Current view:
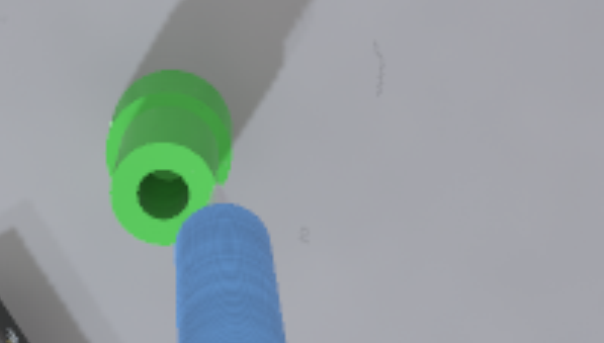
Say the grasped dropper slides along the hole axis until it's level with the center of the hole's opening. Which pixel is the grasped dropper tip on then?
(218, 155)

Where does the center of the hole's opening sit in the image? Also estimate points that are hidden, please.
(163, 194)

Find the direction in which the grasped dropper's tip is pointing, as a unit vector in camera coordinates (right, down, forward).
[-0.04, -0.47, 0.88]

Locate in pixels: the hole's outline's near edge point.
(165, 169)

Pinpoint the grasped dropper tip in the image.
(217, 188)

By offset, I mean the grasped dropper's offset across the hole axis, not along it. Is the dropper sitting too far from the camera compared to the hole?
No

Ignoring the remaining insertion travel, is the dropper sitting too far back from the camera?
No.

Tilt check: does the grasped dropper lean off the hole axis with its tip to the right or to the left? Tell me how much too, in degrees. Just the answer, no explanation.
left, 3°

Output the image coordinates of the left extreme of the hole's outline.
(137, 192)

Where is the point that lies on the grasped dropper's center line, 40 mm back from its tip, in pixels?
(229, 320)

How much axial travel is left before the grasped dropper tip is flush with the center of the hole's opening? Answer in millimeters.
15.2 mm

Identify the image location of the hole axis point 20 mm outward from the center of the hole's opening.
(157, 241)

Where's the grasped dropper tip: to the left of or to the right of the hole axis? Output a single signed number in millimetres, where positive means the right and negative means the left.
7.0

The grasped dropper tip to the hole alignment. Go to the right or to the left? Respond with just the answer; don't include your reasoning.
left

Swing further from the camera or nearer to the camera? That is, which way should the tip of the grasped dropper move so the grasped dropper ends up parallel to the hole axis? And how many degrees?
further, 3°
